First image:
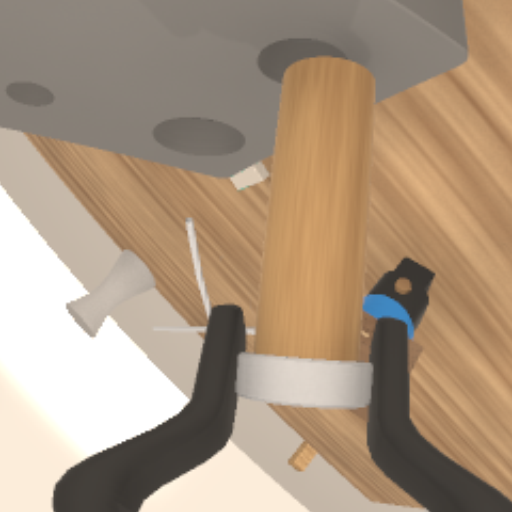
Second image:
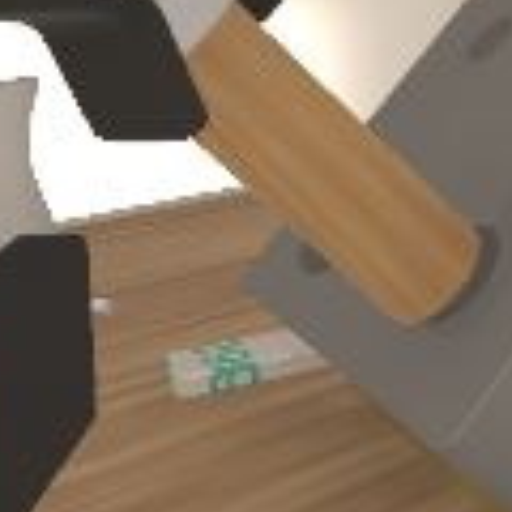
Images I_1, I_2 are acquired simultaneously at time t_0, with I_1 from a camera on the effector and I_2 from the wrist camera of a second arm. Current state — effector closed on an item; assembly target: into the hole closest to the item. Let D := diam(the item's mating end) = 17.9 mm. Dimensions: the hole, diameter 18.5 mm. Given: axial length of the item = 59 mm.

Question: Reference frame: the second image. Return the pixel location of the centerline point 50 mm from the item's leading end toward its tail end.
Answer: (192, 50)
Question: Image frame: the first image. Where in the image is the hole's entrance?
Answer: (302, 64)
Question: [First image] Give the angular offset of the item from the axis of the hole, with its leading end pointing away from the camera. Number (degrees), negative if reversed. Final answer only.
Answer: 0
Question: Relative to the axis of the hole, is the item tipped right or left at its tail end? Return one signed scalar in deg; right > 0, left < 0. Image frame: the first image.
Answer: -2
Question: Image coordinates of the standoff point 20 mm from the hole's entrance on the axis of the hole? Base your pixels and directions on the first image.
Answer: (297, 153)
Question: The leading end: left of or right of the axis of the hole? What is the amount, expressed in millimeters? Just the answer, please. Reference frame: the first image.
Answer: right, 5.4 mm
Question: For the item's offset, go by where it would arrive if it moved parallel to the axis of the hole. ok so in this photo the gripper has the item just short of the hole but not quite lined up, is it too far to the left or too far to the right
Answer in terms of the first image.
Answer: too far to the right
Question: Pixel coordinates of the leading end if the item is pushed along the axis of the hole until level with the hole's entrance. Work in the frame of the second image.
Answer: (458, 296)
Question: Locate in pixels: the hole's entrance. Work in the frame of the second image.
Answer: (455, 273)
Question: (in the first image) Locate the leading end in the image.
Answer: (329, 82)
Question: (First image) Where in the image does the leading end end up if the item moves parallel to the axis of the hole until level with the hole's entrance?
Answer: (330, 59)
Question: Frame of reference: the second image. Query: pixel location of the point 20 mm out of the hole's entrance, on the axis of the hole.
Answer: (368, 196)
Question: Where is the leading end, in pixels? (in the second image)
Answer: (435, 275)
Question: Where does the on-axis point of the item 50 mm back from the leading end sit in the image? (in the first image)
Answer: (307, 346)
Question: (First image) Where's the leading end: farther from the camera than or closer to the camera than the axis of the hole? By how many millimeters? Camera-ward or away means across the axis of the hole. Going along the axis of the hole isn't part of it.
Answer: closer, 2.4 mm
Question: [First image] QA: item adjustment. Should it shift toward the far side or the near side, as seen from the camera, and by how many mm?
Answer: Far side, 2.4 mm
